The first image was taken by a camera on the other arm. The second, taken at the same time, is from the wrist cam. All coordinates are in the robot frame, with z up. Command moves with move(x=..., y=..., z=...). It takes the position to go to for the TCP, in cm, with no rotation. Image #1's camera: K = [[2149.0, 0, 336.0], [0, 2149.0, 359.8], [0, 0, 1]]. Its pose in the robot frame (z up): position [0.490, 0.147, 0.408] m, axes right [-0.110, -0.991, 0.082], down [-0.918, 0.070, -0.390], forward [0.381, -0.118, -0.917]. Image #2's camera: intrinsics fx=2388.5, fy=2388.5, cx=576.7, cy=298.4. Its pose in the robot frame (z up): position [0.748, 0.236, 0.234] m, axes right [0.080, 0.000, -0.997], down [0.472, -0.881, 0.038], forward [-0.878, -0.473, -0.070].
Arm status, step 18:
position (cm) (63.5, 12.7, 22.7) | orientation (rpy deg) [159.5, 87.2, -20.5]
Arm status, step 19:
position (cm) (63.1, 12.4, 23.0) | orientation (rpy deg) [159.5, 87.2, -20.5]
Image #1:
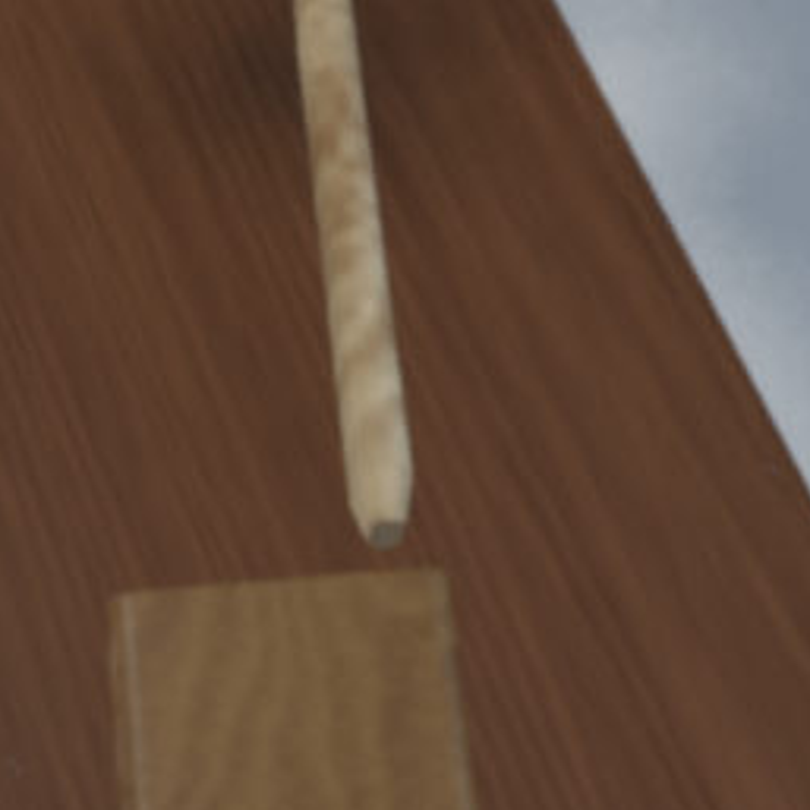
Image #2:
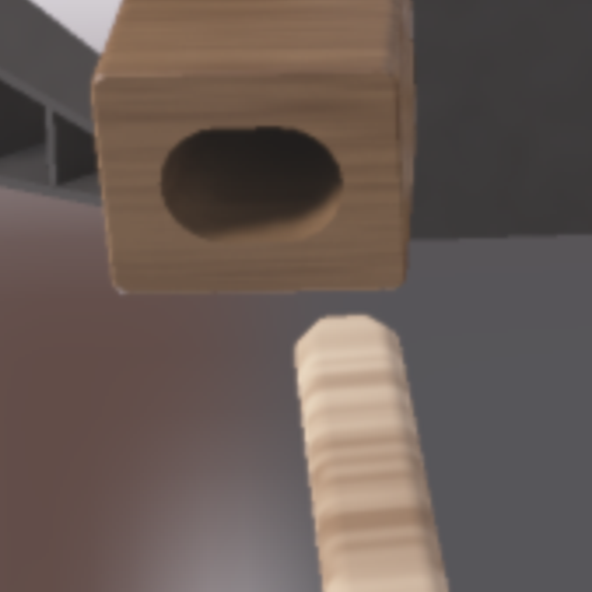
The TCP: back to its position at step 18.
move(x=63.5, y=12.7, z=22.7)
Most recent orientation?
[159.5, 87.2, -20.5]
